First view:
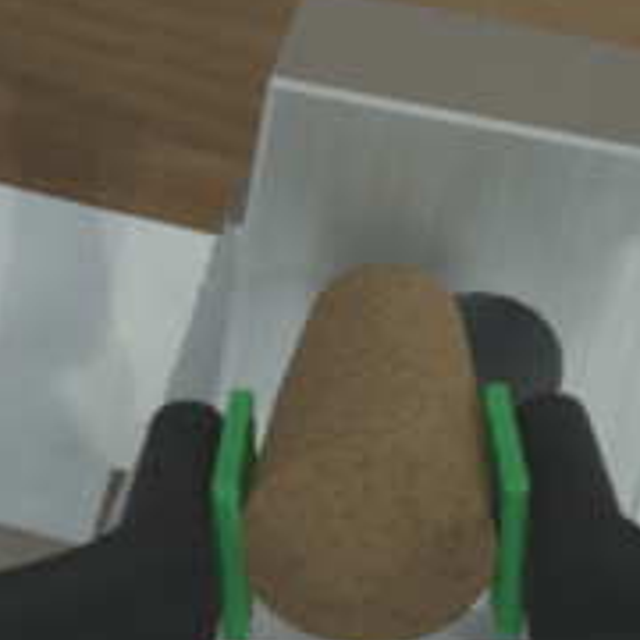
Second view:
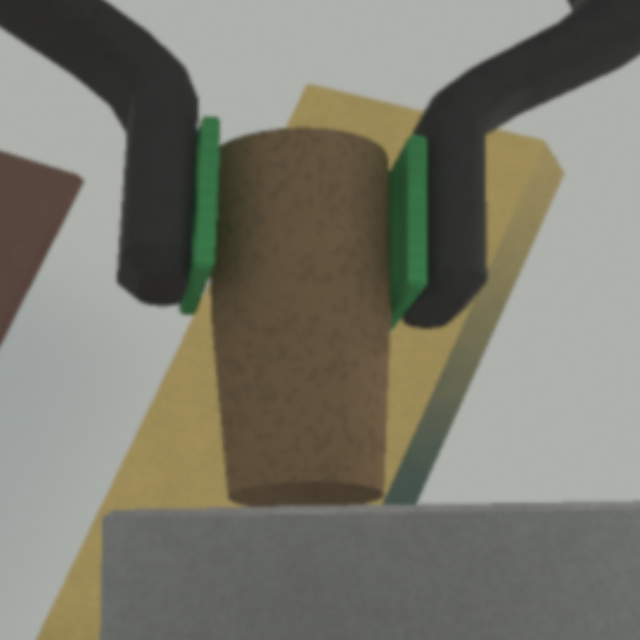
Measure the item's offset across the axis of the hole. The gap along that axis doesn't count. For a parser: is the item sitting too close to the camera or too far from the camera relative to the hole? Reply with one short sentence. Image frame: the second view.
It is too far from the camera.
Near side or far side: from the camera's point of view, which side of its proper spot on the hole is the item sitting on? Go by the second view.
Far side
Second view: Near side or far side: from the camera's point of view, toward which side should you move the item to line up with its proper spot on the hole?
Near side
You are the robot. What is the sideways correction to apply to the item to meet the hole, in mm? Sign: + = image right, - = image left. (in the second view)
+10.0 mm
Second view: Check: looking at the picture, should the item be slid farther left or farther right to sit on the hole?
Farther right
